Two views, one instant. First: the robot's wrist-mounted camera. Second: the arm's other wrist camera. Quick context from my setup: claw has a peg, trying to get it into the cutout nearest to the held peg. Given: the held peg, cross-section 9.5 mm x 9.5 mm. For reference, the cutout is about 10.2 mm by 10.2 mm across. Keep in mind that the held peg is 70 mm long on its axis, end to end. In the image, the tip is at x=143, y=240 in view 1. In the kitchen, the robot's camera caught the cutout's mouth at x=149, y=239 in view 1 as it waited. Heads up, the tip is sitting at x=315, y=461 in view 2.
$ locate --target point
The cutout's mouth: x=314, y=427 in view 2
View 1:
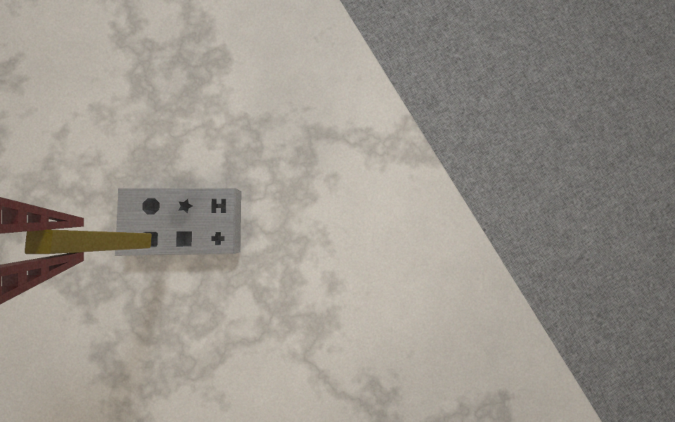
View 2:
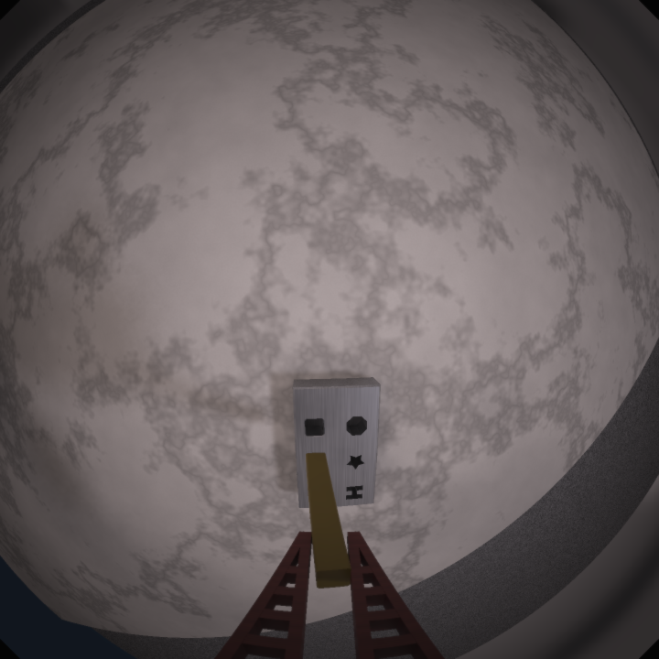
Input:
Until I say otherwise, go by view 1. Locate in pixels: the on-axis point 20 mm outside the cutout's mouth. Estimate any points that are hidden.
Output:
x=131, y=240
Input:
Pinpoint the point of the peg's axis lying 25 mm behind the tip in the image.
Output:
x=116, y=241
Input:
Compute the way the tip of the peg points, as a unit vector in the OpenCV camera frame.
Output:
[-0.07, 0.11, 0.99]
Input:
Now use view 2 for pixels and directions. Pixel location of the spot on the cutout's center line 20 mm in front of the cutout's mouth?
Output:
x=315, y=444
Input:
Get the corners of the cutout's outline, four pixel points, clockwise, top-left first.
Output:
x=304, y=419, x=323, y=419, x=323, y=435, x=305, y=436
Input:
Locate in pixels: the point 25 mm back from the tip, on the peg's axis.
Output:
x=320, y=491
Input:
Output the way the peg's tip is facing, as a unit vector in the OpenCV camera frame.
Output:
[-0.11, -0.07, 0.99]
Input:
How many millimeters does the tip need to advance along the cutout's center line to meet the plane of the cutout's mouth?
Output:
22 mm
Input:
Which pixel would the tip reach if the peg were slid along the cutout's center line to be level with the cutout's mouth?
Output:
x=314, y=440
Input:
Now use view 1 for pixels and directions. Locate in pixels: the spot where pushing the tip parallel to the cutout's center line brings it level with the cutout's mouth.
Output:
x=161, y=239
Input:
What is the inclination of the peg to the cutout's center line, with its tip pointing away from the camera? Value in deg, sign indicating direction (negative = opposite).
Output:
0
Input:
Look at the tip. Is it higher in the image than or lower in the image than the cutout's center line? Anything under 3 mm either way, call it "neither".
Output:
neither
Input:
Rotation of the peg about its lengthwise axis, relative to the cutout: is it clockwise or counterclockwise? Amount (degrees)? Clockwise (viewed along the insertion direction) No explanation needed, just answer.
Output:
0 degrees
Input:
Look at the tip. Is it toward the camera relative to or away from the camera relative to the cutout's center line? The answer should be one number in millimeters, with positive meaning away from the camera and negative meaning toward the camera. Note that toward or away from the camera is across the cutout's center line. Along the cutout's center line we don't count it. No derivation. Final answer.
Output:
-8
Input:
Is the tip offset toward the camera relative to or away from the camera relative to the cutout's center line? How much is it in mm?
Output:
toward, 8 mm
